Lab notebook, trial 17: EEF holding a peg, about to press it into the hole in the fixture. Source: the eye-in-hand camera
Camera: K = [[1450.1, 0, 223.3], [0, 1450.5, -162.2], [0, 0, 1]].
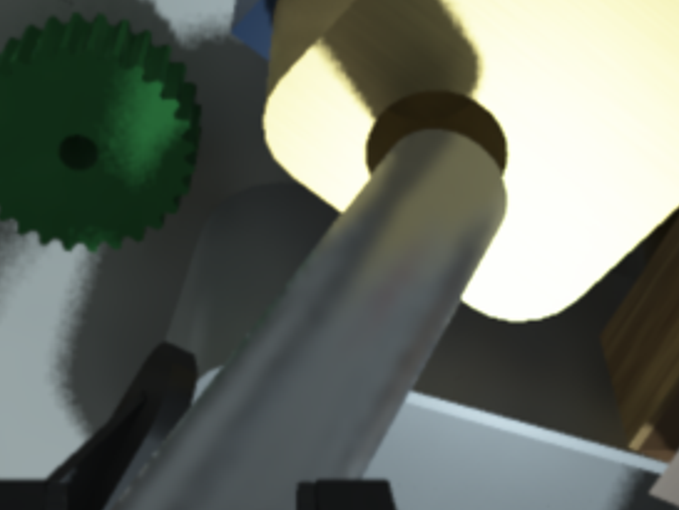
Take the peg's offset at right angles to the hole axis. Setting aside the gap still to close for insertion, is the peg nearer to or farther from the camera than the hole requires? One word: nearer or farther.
nearer
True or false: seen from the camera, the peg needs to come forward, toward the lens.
False
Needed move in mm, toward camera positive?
-1.7 mm
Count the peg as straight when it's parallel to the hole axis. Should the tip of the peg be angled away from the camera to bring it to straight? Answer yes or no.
no
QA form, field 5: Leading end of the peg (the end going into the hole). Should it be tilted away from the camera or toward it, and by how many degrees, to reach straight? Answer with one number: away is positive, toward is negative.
-8°
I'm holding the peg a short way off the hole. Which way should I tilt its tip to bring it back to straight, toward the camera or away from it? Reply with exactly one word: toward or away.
toward
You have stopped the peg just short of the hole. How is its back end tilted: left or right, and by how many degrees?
Left, 20°
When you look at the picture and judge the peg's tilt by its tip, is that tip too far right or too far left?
The tip is too far right.
